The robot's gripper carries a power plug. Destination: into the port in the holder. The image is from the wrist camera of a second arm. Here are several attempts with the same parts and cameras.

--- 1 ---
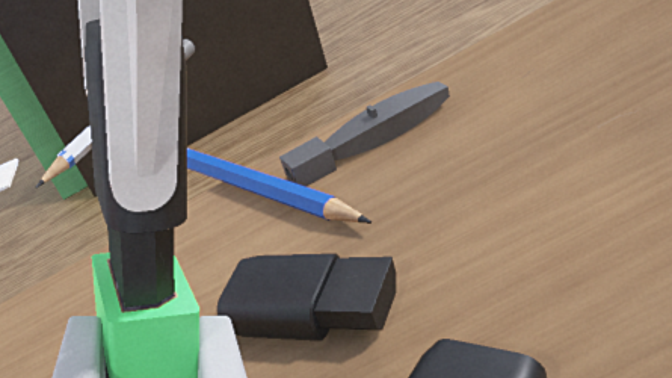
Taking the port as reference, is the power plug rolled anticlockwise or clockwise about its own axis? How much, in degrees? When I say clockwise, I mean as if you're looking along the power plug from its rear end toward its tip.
0 deg
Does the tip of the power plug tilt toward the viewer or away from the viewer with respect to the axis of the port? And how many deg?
0 deg
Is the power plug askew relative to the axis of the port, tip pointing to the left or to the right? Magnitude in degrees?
0 deg
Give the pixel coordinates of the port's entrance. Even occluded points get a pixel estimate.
(141, 281)
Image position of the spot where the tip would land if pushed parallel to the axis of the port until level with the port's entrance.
(142, 281)

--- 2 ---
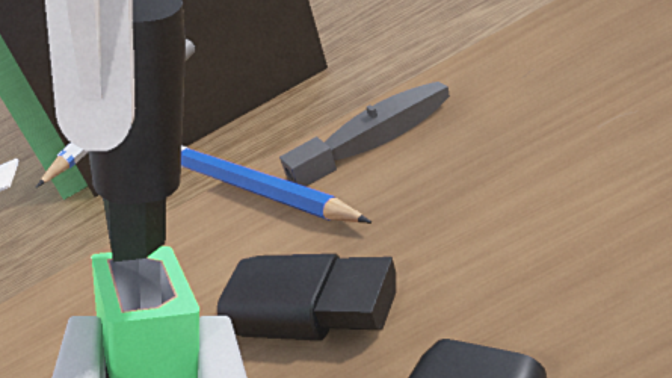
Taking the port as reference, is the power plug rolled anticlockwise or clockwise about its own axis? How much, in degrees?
clockwise, 2 deg
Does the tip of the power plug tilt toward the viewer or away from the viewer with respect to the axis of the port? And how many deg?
away, 19 deg
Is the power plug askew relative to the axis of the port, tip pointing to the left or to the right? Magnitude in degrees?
left, 1 deg
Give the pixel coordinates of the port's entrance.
(141, 281)
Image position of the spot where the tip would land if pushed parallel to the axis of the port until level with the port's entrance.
(135, 277)

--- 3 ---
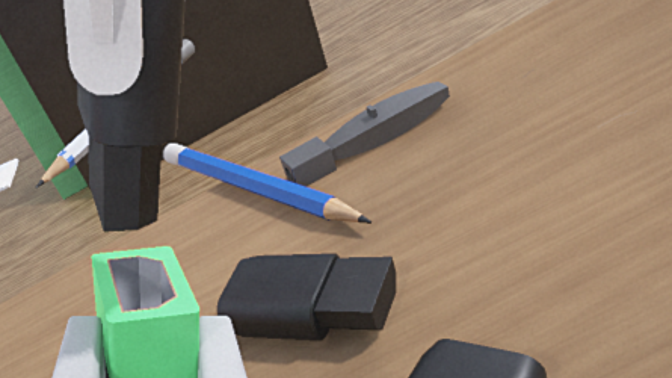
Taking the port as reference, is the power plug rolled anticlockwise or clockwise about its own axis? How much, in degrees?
anticlockwise, 1 deg
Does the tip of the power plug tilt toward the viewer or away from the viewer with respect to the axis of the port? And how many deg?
away, 2 deg
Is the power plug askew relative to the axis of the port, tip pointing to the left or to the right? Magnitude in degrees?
left, 4 deg
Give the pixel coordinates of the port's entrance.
(141, 281)
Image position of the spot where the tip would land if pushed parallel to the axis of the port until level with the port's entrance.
(127, 282)

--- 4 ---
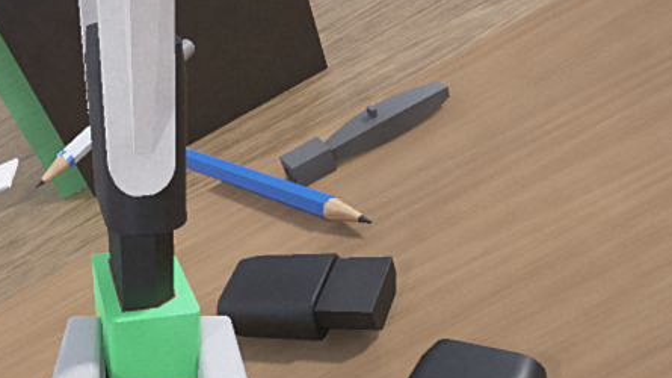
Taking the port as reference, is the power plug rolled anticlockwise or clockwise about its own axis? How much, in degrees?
0 deg
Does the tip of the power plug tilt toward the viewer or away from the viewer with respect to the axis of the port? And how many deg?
0 deg
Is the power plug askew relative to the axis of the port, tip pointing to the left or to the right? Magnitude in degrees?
0 deg
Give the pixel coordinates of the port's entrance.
(141, 281)
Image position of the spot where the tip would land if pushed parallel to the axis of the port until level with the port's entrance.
(141, 281)

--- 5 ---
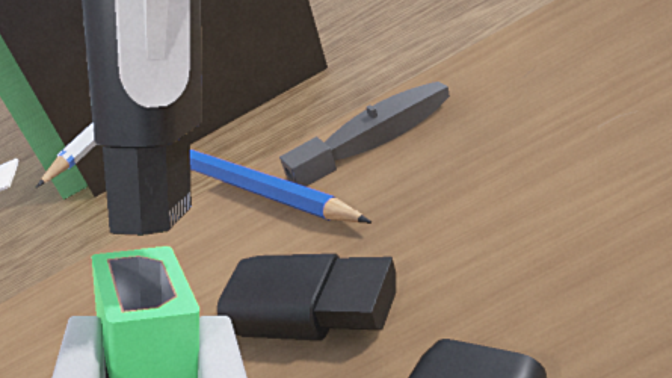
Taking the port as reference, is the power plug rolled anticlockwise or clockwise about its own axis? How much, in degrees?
clockwise, 29 deg
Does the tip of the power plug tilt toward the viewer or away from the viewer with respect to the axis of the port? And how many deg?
toward, 7 deg
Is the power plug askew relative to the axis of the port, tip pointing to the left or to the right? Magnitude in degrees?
right, 1 deg
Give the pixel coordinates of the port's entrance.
(141, 281)
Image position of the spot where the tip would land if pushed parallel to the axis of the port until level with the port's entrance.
(156, 278)

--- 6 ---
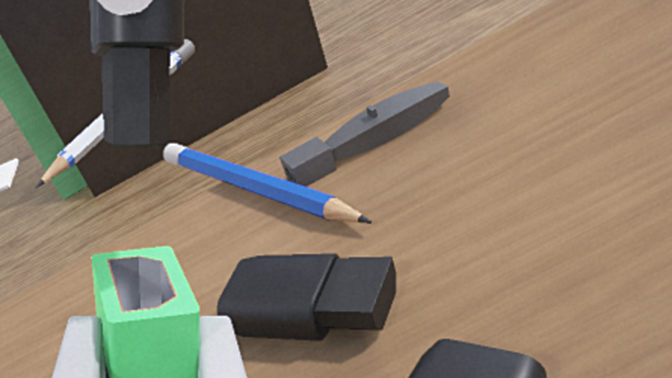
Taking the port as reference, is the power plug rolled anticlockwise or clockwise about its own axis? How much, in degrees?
clockwise, 2 deg
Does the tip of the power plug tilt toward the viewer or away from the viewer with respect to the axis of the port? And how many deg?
toward, 15 deg
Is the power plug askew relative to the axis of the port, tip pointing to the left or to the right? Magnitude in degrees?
left, 2 deg
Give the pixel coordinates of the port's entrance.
(141, 281)
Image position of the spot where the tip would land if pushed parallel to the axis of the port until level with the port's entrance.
(140, 267)

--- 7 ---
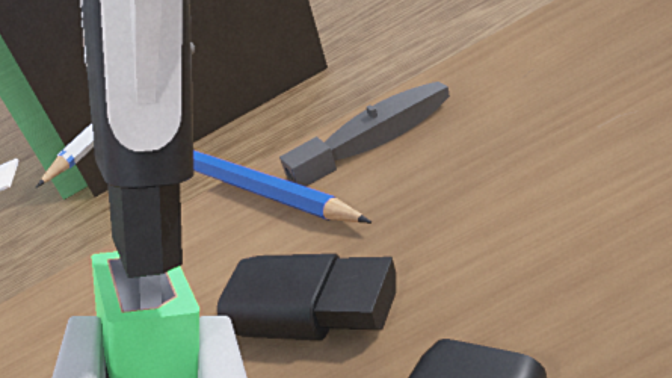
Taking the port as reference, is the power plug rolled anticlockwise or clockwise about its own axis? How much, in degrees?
0 deg
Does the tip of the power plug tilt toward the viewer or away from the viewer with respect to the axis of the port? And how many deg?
toward, 6 deg
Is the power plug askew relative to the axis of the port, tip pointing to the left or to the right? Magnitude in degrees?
right, 1 deg
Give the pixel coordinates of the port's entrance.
(141, 281)
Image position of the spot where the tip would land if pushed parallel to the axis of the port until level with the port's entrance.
(148, 299)

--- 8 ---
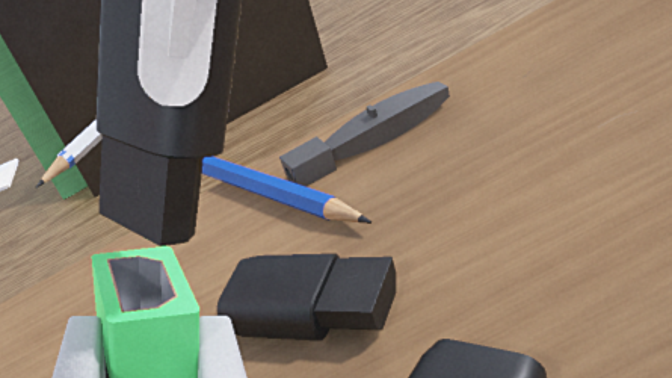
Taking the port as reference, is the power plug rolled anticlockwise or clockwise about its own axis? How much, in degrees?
anticlockwise, 24 deg
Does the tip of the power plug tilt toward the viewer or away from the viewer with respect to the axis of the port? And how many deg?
toward, 7 deg
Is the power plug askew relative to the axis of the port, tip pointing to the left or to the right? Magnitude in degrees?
left, 6 deg
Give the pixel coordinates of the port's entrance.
(141, 281)
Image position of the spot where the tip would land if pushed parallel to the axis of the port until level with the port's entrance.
(151, 280)
